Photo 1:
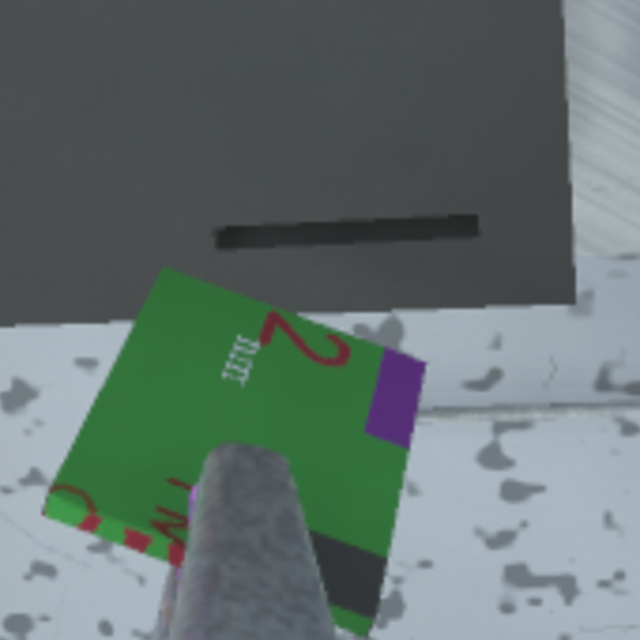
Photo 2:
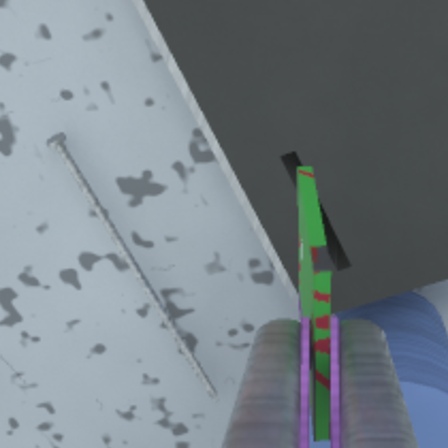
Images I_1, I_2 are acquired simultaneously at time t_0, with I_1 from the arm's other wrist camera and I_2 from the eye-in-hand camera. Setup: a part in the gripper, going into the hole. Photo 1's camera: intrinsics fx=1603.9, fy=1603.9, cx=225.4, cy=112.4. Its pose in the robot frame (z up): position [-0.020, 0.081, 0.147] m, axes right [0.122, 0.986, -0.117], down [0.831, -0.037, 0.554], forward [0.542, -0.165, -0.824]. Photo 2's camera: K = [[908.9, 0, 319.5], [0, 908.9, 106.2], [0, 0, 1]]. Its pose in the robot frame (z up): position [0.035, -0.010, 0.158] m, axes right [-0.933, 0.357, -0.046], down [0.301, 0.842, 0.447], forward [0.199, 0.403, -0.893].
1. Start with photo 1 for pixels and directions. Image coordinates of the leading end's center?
[291, 322]

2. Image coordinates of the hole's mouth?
[344, 232]

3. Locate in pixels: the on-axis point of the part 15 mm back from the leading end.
[256, 423]

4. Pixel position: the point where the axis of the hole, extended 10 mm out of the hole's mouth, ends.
[337, 303]

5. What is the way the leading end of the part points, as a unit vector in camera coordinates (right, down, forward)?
[0.22, -0.41, 0.89]

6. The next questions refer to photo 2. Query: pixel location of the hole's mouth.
[316, 213]

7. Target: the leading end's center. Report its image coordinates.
[305, 238]

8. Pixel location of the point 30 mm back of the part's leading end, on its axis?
[320, 349]

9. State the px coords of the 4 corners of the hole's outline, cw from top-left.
[279, 156], [295, 151], [351, 266], [337, 271]

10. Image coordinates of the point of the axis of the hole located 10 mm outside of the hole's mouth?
[313, 248]

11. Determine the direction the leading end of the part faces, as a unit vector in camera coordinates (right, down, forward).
[-0.08, -0.32, 0.94]

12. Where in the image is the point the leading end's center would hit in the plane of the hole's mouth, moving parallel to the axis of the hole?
[309, 194]

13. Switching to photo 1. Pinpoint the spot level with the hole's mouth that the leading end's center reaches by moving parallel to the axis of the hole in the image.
[302, 231]

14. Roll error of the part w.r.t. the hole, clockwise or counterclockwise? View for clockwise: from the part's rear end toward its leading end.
Clockwise

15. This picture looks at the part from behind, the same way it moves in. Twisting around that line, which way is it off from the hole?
Clockwise.

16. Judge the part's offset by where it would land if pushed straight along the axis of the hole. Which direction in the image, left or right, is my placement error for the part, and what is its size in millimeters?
Left, 3.8 mm

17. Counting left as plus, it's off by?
3.8 mm

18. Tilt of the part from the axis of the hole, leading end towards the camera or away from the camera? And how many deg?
Away, 8.6 deg

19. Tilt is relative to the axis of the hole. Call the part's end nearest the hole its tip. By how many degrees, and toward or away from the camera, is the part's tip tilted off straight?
8.6 degrees, away from the camera.

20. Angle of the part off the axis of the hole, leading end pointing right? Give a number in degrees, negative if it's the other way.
6.4

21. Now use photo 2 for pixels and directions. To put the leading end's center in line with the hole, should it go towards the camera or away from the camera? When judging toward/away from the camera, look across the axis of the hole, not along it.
Away

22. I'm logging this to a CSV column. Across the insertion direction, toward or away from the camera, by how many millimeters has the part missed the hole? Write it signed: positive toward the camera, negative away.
3.6

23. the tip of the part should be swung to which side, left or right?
right

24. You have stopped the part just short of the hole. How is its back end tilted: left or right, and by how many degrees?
Right, 6.5°
